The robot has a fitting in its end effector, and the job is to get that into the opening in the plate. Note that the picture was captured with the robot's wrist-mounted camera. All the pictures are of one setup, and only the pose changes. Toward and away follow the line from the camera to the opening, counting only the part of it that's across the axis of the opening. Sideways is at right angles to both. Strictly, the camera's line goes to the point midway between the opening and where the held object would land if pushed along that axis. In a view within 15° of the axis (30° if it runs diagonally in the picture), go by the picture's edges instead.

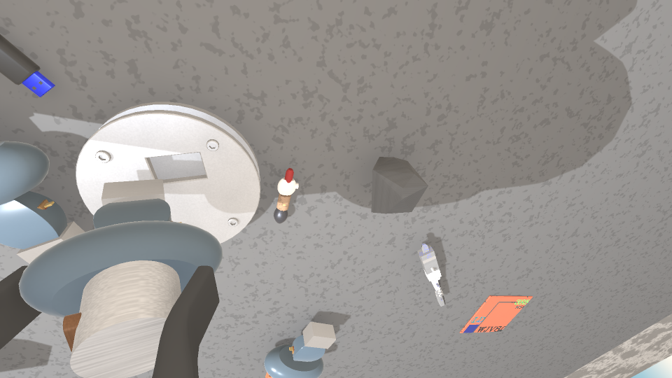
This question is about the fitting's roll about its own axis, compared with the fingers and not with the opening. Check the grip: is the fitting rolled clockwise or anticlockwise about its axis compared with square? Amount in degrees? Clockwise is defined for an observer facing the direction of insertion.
clockwise, 11.3°

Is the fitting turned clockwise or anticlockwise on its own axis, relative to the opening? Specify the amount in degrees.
clockwise, 12.1°

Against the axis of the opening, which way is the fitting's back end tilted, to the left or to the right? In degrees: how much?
right, 12.0°

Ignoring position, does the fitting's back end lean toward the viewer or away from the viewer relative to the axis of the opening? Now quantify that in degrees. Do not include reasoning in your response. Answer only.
toward, 8.9°

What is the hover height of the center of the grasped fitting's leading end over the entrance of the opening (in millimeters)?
8.8 mm

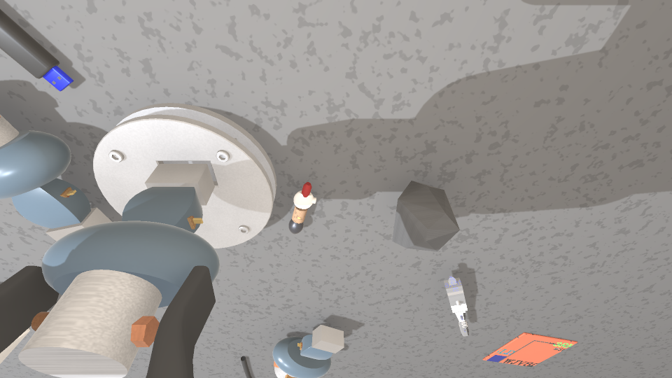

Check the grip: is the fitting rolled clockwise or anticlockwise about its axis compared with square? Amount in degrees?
0.0°

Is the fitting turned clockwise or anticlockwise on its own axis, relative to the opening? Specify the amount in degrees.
0.0°

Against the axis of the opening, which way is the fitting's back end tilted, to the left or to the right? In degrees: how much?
0.0°

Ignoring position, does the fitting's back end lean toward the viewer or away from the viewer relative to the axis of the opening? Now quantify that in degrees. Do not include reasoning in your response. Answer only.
0.0°

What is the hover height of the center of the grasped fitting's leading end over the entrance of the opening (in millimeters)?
0.1 mm

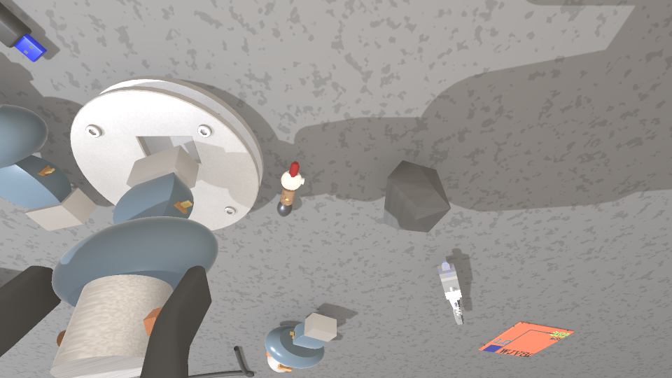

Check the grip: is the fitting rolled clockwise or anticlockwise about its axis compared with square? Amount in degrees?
anticlockwise, 16.6°

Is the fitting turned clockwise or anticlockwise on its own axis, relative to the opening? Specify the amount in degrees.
anticlockwise, 17.2°

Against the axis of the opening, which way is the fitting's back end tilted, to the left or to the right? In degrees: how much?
right, 11.5°

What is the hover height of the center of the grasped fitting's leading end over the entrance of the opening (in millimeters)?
4.0 mm
